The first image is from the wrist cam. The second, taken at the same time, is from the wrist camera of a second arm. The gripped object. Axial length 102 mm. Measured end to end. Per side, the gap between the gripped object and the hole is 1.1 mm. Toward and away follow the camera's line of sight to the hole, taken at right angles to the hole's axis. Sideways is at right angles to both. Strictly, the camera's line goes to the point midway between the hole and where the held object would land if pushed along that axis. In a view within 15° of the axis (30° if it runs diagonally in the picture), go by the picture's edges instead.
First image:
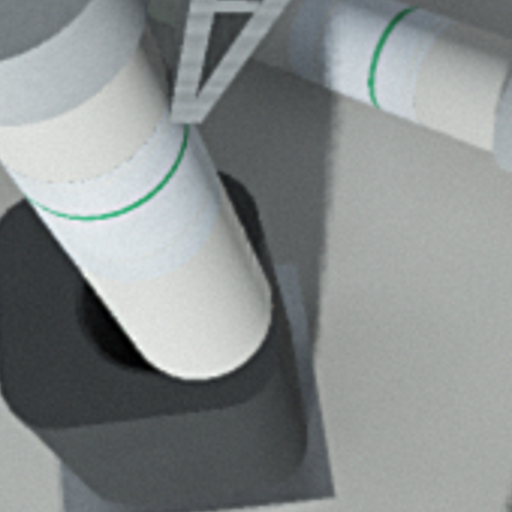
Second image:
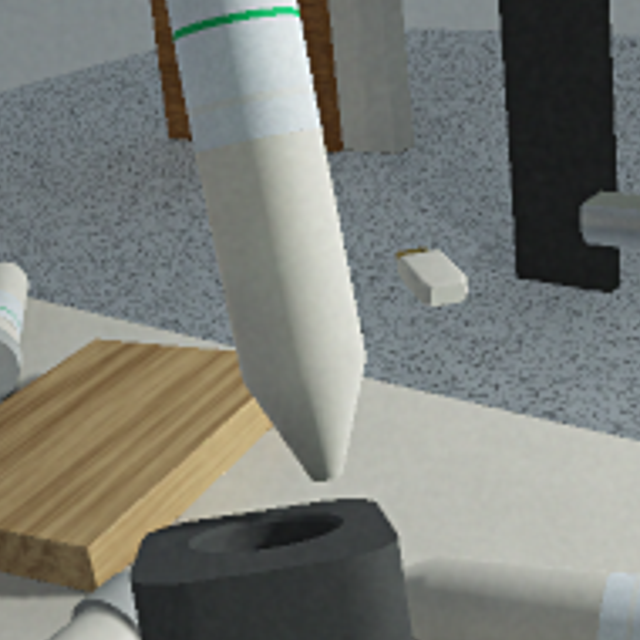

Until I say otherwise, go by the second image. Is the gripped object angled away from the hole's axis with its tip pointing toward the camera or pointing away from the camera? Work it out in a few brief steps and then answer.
If it were straight, the gripped object would be seen about 80° from end-on
It's seen about 76° from end-on
Its tail end leans 80 - 76 = 4° toward the camera, so its tip points away from the camera
Final answer: away

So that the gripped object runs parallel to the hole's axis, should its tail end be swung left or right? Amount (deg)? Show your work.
Tip at (326, 476)
50 mm back along its center line: (259, 144)
If it were straight, that would be at (279, 142)
The difference has a component of 20.5 px left
At about 6.85 px/mm, that's 20.5 / 6.85 = 3.0 mm
Its tail end leans asin(3.0 / 50) = 3° that way, so its tip points right
Final answer: right, 3 degrees

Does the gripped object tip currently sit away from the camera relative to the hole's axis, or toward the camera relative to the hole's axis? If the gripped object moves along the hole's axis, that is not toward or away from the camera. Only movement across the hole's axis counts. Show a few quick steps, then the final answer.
The second image: tip at (326, 476), hole at (265, 531)
The first image: tip at (223, 349), hole at (151, 297)
Let g be the gap along the axis, d the offset away from the second image's camera, and s the offset to the right in the second image
s ≈ 10.0 mm
In the second image it looks 6.7 mm out along the axis: 0.98 g + 0.2 d - 0.01 s = 6.7
In the first image it looks 5.4 mm across the axis (right is positive): 0.93 d - 0.37 s = 5.4
Solving: g = 4.9 mm, d = 9.8 mm
Final answer: away

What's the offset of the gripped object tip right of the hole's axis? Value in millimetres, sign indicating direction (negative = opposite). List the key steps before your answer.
Tip at (326, 476), hole at (265, 531)
Gap along the axis ≈ 4.8 mm
Pushed straight in, it lands at (331, 508)
Its miss has a component of 68.5 px right
Scale that way ≈ 6.87 px/mm
Offset = 68.5 / 6.87 = 10.0 mm
Final answer: 10.0
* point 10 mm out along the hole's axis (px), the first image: (139, 275)
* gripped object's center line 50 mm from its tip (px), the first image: (136, 202)
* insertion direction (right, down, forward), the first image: [0.24, 0.45, 0.86]
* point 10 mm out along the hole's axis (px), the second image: (254, 462)
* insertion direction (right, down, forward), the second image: [0.14, 0.99, 0.06]
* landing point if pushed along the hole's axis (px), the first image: (227, 358)
